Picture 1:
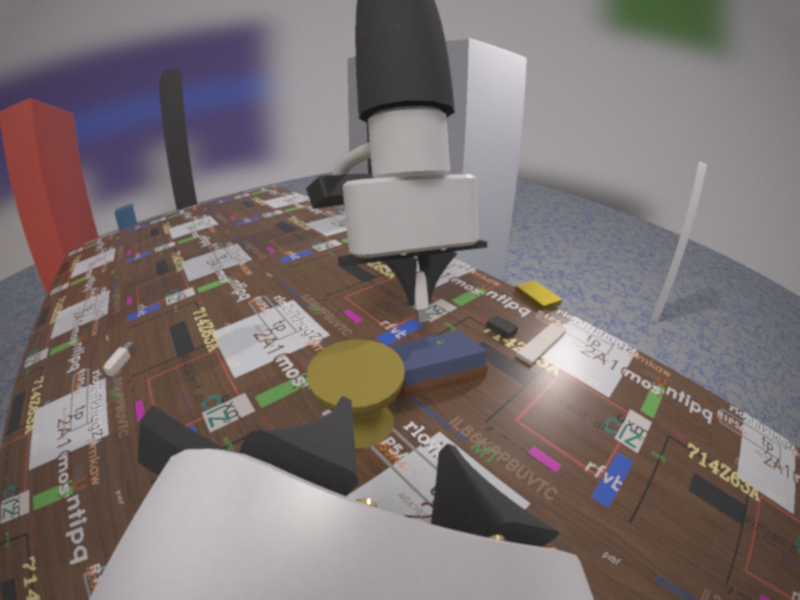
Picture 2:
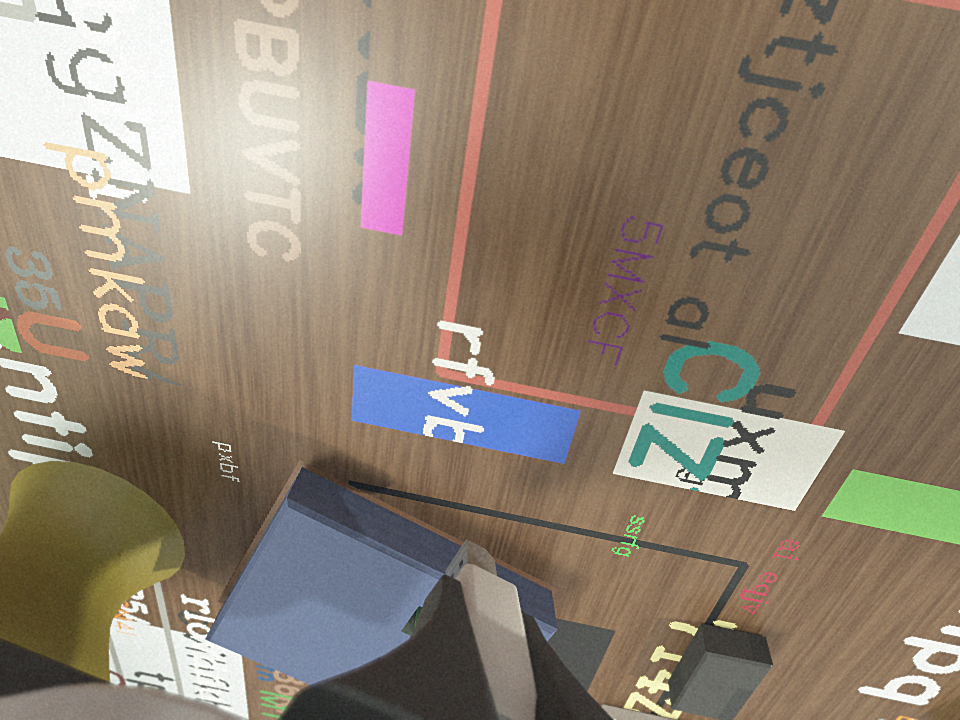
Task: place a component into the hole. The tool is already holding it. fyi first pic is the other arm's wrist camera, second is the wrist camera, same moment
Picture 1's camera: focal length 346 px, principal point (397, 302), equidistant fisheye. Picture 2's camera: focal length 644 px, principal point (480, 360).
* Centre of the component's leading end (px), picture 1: (421, 321)
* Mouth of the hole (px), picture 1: (438, 341)
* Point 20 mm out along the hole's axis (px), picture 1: (438, 319)
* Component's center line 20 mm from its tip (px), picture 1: (419, 298)
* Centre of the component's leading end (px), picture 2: (471, 562)
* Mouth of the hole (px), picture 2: (424, 625)
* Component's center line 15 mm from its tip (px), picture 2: (475, 610)
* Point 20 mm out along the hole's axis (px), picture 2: (416, 701)
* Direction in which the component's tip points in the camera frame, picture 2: [-0.06, -0.27, 0.96]
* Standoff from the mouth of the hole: 9 mm
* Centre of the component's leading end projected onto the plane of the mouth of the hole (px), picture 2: (471, 533)
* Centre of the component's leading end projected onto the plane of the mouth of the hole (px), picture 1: (422, 331)
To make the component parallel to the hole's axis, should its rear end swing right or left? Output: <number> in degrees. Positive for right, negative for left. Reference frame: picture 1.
3
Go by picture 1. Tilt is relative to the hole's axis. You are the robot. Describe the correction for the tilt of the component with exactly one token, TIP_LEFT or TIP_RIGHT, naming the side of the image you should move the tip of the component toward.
TIP_LEFT
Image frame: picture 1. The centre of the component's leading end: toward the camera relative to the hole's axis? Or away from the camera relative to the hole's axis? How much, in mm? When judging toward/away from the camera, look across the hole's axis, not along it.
24 mm away
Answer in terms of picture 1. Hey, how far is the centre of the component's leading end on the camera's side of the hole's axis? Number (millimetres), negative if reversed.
-24
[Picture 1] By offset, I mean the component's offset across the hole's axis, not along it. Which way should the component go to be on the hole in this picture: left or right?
right
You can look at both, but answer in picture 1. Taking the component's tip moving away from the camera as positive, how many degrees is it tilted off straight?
-6°
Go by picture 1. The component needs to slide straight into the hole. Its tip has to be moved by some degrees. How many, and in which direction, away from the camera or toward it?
6 degrees, away from the camera.
